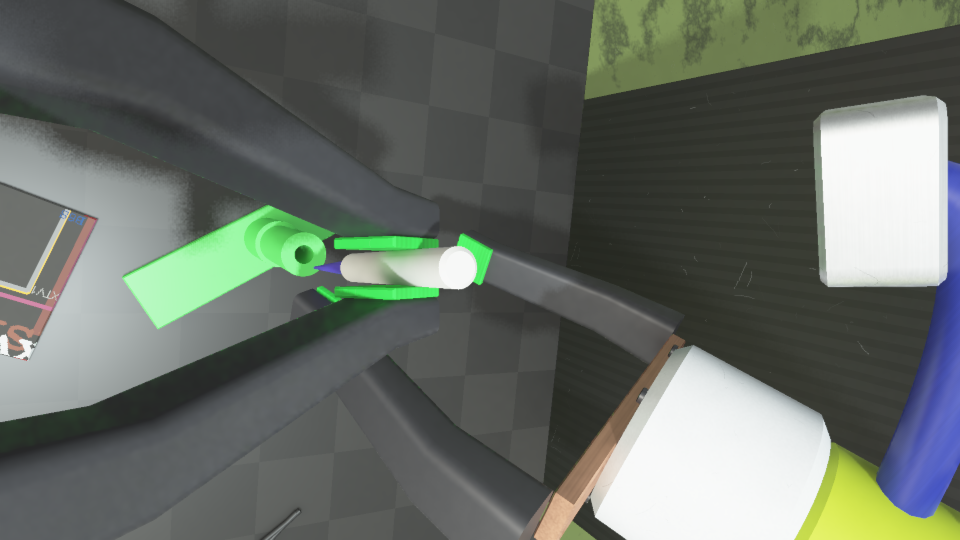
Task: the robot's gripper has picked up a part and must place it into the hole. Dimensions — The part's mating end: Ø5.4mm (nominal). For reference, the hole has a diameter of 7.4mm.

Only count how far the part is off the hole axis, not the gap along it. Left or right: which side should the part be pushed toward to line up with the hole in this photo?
left

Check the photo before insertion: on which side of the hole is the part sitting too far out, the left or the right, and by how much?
The right, 1.1 mm

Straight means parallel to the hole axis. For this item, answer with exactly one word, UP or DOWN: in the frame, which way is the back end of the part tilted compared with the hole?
UP

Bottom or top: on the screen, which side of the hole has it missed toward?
bottom

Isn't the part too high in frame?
No

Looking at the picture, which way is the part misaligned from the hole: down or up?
Down
